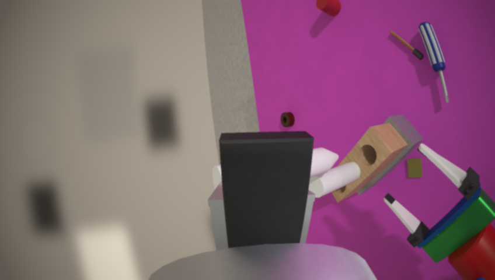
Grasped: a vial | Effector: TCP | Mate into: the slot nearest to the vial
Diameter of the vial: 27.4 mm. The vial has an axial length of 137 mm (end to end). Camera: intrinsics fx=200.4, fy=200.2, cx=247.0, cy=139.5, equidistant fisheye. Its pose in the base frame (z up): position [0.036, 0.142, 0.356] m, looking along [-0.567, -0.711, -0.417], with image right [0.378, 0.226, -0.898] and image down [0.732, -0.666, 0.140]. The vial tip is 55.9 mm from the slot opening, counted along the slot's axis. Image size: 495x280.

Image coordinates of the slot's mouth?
x=367, y=155

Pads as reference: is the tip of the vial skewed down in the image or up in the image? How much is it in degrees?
Down, 2°

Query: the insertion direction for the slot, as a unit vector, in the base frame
[0.00, 0.00, -1.00]

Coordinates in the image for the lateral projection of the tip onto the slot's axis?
x=342, y=164

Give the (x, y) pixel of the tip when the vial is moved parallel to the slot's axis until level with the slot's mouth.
x=362, y=148

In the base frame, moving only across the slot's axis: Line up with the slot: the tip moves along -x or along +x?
+x

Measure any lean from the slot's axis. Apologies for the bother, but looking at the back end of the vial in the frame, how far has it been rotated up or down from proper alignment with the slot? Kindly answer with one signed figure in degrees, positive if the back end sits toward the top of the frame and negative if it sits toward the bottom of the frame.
+2°

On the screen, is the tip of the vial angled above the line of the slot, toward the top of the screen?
No

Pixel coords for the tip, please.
x=336, y=156

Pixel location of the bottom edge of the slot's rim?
x=370, y=165

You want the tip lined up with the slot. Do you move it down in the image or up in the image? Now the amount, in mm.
Down, 10.9 mm

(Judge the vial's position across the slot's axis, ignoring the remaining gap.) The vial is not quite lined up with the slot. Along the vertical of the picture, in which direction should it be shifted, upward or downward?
Downward

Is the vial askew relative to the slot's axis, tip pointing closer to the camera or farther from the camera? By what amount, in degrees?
Farther, 1°

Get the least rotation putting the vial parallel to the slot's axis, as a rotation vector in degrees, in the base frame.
[2, 1, 0]

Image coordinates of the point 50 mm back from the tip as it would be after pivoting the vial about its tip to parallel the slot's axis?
x=304, y=166

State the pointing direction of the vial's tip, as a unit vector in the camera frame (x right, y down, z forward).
[0.90, -0.10, 0.43]

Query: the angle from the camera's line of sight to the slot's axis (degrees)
33°

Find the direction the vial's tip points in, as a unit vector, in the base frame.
[0.02, -0.03, -1.00]

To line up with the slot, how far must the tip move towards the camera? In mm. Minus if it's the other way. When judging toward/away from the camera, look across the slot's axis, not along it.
5.5

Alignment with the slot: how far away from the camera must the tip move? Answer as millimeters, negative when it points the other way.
-5.5

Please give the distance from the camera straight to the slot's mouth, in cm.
27.5 cm

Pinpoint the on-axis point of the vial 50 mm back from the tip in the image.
x=304, y=164
